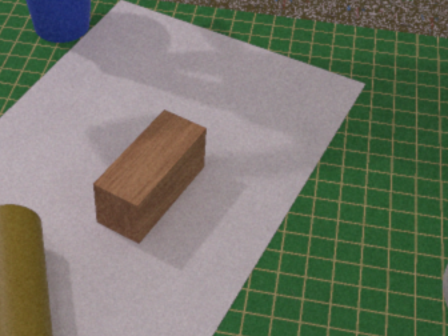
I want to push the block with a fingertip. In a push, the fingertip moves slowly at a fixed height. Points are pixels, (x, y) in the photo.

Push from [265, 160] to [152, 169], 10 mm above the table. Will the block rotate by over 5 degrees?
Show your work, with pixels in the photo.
In the photo, it goes mostly left.
The center of mass is at [151, 174]. Projected to the push's height, it's at [152, 183].
The push's line passes above the center of mass.
Pushing left, above the center of mass, turns it counterclockwise.
Answer: Yes
